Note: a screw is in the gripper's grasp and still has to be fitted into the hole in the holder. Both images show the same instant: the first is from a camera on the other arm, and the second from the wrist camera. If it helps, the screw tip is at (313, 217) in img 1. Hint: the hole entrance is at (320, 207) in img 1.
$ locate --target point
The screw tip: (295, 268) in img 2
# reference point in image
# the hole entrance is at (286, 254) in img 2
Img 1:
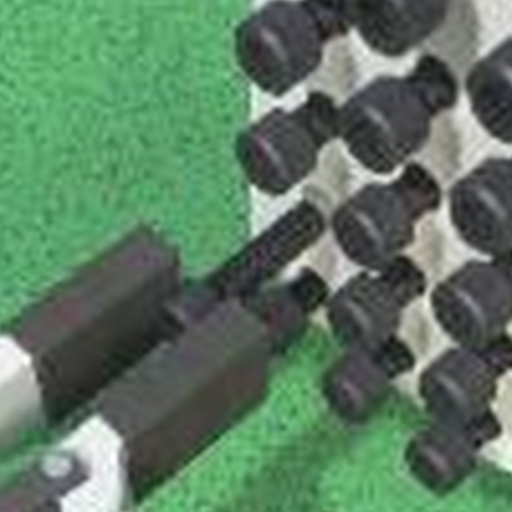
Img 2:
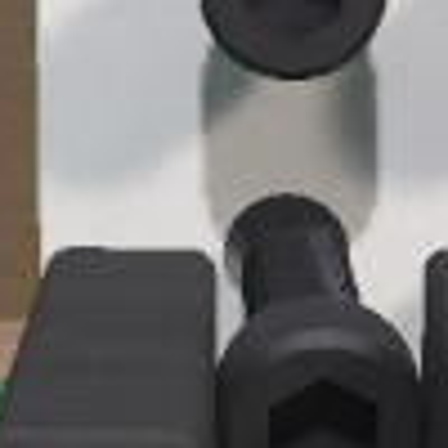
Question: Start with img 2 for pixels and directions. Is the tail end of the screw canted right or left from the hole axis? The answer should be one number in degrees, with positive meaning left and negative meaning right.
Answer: -1
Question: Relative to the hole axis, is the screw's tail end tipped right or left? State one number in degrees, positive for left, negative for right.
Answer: -1
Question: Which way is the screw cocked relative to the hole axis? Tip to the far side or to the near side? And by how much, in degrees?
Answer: 0°
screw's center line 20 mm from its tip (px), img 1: (238, 279)
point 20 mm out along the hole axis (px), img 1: (243, 267)
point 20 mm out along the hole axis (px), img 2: (294, 335)
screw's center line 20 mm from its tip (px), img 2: (309, 351)
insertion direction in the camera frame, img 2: [-0.02, 0.00, 1.00]
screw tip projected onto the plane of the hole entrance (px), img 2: (294, 259)
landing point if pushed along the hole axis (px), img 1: (322, 210)
